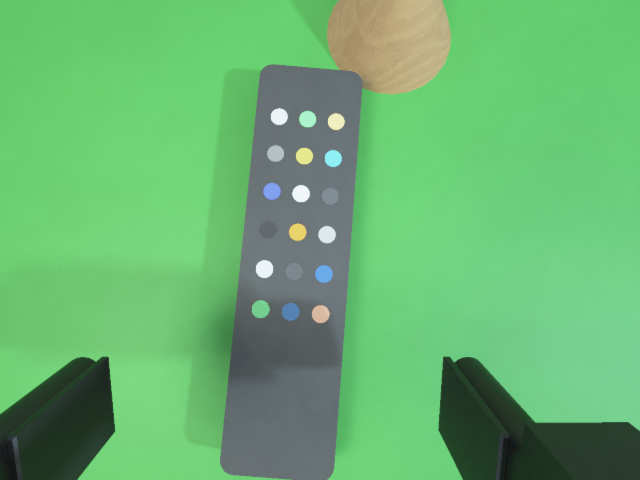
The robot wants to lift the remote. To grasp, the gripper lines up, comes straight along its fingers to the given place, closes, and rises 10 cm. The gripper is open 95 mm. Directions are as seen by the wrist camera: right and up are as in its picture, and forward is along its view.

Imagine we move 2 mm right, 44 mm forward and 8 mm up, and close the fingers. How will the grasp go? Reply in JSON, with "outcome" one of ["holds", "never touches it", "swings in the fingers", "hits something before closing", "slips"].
{"outcome": "holds"}

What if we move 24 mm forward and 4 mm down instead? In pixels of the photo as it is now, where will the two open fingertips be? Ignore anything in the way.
[151, 378] and [418, 378]

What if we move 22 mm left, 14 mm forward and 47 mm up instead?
[69, 233] and [359, 234]

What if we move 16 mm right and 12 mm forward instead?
[184, 378] and [478, 378]

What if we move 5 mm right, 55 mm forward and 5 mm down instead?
[194, 353] and [410, 353]
